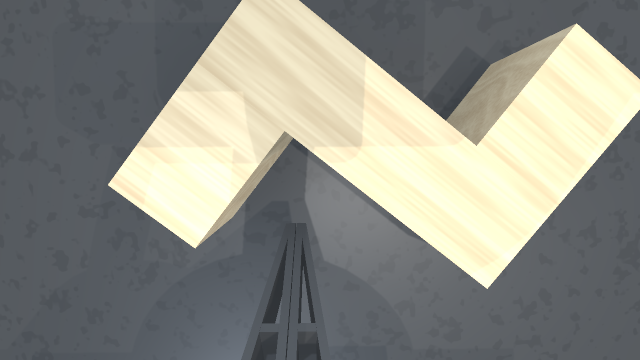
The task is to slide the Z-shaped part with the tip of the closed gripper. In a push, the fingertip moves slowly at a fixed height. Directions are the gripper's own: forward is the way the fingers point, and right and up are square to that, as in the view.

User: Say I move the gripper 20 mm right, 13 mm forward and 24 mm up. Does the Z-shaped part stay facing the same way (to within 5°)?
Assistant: Yes.

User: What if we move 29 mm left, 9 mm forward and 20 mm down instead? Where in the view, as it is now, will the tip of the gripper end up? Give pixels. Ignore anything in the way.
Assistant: (213, 261)
